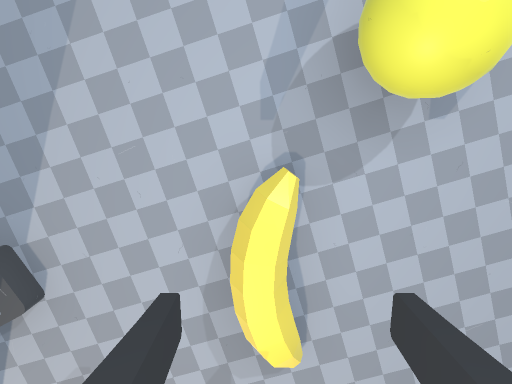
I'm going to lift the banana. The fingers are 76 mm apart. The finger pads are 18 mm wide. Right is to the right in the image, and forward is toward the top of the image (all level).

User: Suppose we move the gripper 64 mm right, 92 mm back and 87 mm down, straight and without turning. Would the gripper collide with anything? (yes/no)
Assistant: yes

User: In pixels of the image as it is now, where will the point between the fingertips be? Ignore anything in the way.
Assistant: (363, 358)

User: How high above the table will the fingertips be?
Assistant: -11 mm
